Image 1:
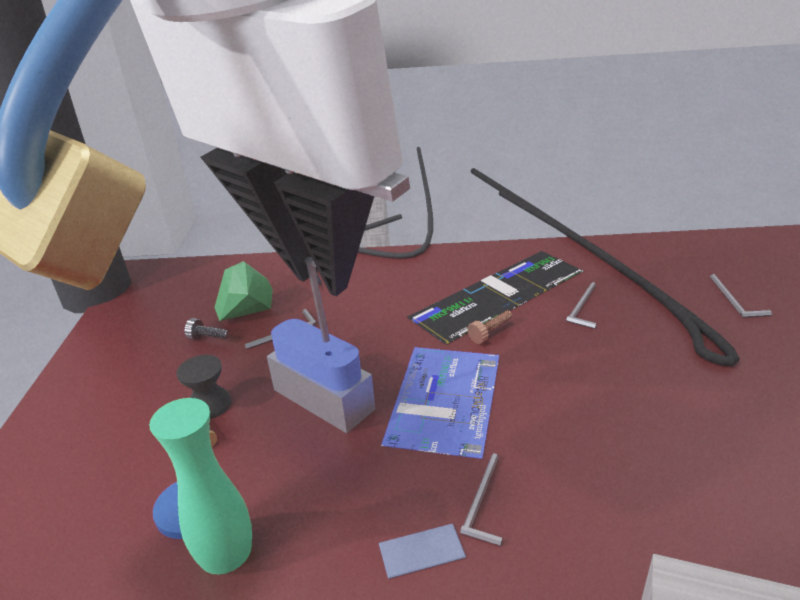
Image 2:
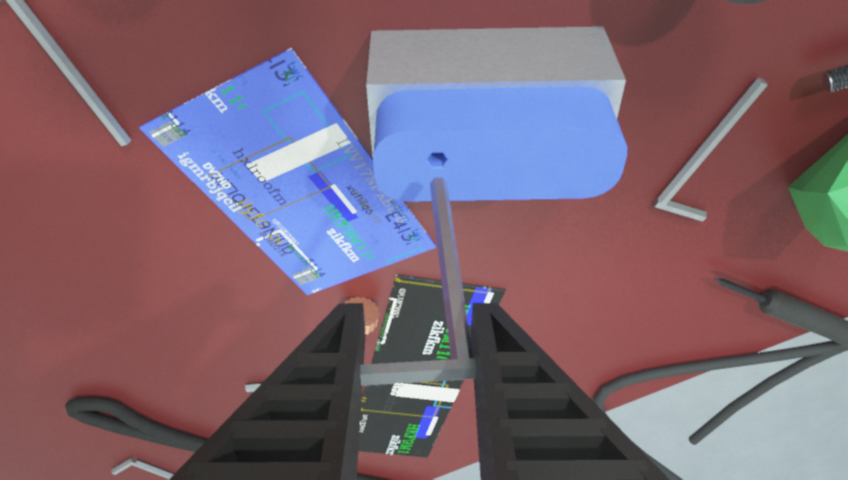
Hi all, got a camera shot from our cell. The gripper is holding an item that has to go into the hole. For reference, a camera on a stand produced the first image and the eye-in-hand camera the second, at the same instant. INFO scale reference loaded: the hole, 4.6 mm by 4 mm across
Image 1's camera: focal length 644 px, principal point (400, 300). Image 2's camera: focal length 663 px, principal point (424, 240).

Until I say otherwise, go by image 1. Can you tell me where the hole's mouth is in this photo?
(329, 353)
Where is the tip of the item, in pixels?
(326, 341)
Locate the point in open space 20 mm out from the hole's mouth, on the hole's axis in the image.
(324, 322)
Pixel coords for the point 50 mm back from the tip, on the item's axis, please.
(309, 258)
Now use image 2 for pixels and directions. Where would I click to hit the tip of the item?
(438, 182)
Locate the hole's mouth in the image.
(437, 160)
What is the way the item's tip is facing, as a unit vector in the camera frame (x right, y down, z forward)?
[-0.07, -0.70, 0.71]
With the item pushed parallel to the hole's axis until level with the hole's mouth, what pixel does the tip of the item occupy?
(437, 158)
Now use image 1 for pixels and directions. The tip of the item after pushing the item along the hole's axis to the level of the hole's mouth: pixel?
(328, 353)
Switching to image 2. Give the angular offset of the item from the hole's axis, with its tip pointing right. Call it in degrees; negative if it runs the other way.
-3.5
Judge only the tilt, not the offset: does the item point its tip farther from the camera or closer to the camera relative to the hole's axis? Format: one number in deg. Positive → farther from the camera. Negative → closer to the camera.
0.3
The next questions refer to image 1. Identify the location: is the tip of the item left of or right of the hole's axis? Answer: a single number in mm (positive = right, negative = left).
0
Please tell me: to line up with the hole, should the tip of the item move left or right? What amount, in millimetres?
0 mm
